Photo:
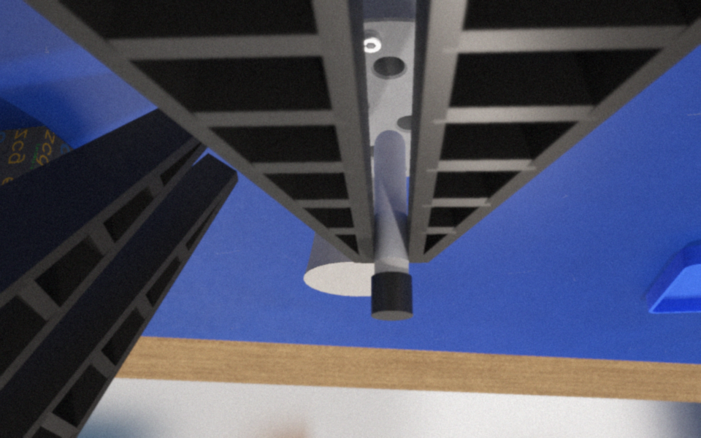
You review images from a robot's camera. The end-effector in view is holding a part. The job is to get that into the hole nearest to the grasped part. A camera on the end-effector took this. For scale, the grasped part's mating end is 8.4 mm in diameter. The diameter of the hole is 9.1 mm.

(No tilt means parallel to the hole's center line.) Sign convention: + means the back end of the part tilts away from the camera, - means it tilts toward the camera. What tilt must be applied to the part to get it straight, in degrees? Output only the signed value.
-2
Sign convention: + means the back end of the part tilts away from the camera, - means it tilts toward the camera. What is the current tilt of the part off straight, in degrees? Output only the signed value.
+2
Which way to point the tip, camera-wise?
Away from the camera.
